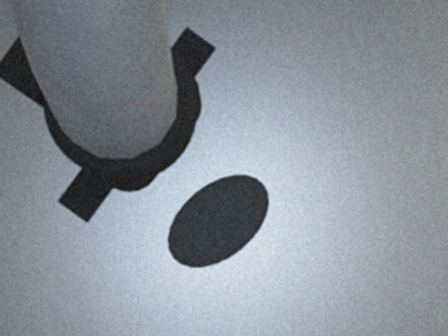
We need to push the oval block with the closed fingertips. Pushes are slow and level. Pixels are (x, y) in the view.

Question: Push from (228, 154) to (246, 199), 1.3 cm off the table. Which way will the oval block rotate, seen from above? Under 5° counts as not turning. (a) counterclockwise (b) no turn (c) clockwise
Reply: c
